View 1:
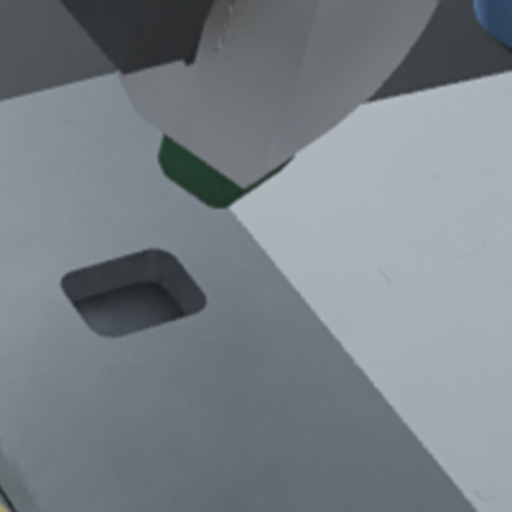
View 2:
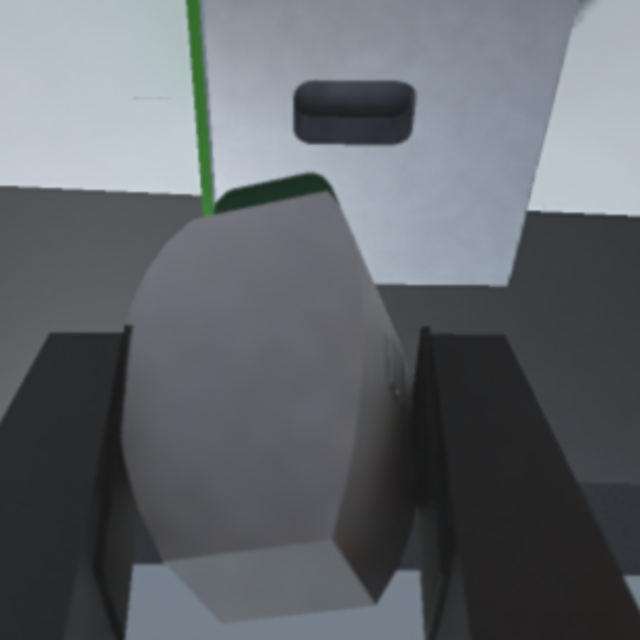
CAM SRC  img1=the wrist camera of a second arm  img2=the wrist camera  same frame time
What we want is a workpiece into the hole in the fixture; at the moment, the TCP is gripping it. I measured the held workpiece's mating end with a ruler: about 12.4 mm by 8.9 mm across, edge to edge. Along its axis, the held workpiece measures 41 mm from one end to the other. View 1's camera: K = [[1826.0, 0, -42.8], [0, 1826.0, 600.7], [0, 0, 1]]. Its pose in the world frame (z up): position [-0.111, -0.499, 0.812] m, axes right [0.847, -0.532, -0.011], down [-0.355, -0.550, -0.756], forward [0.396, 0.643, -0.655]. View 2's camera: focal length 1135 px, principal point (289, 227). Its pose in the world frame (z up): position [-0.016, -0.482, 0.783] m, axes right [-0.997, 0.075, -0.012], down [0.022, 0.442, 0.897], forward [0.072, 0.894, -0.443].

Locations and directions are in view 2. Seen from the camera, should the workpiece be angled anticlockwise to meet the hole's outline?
No
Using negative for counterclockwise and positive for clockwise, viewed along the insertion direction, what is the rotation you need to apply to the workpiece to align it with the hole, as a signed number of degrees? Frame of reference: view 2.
+18.4°
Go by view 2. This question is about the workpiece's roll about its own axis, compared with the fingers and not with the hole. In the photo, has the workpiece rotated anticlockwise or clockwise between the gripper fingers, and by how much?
It has rotated 17.6° anticlockwise between the fingers.
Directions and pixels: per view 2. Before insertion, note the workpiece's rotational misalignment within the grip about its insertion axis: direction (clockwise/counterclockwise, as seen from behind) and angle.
Counterclockwise, 17.6°
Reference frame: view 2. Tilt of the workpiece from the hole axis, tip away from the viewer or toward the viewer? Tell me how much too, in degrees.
0.0 deg
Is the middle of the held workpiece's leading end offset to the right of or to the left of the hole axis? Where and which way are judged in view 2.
Left
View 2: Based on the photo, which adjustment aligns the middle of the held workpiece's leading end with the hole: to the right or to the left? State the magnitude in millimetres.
Right, 7.8 mm
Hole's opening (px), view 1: (133, 292)
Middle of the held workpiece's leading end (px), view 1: (223, 166)
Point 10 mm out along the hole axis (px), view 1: (153, 215)
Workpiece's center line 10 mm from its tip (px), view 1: (248, 80)
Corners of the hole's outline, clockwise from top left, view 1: (51, 276), (165, 243), (215, 307), (100, 343)
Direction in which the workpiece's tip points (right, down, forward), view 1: [-0.11, 0.59, 0.80]
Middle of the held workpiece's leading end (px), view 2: (281, 205)
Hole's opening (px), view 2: (353, 113)
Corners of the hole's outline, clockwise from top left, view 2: (293, 79), (418, 81), (410, 145), (292, 144)
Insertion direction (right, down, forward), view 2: [0.01, -0.76, 0.65]
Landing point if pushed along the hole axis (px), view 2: (283, 119)
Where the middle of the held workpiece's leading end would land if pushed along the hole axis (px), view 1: (195, 266)
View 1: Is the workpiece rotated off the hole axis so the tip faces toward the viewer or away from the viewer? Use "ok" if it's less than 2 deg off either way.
ok
